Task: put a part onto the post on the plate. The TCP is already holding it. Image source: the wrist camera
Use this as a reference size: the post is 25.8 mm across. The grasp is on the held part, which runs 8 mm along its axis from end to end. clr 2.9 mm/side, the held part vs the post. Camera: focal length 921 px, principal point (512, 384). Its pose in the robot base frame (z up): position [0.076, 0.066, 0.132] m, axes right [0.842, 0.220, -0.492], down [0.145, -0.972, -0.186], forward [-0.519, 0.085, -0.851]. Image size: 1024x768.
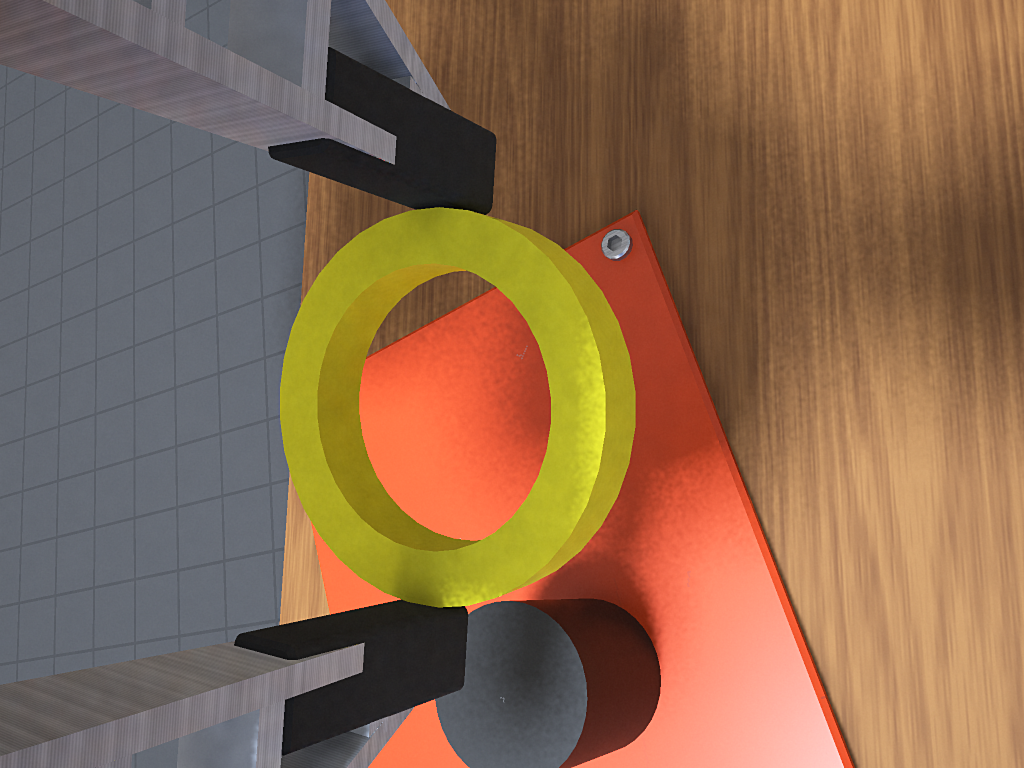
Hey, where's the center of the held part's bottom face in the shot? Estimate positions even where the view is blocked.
(463, 405)
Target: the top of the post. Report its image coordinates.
(507, 690)
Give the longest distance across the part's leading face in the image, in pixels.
374
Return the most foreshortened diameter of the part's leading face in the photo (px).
312
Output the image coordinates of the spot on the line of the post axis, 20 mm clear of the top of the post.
(430, 706)
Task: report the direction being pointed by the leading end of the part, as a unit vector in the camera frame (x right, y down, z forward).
[0.51, -0.01, 0.86]
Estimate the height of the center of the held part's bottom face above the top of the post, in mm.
33.4
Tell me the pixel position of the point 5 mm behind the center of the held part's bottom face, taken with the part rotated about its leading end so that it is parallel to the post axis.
(439, 398)
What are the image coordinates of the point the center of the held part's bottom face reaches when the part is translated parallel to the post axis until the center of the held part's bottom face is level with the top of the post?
(584, 442)
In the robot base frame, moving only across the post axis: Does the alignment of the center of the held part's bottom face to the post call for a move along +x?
no
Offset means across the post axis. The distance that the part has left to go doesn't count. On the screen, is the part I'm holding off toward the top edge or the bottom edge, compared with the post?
top
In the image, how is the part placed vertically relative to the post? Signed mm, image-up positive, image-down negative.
+36.3 mm
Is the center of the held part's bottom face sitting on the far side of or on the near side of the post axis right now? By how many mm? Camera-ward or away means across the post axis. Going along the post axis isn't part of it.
11.6 mm to the near side
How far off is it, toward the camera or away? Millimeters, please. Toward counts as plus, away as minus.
+11.6 mm
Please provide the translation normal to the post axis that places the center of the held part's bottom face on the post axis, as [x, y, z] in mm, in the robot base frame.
[-3.7, -37.9, 0.0]
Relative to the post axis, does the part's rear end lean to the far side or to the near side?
far side
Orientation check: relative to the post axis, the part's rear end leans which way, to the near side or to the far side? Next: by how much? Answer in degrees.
2° to the far side
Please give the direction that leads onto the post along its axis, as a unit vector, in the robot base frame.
[0.00, 0.00, -1.00]
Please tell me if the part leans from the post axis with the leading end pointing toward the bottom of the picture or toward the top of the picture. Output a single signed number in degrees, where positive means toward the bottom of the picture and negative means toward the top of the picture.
-11
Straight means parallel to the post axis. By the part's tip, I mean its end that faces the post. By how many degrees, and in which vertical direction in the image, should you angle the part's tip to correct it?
11° down
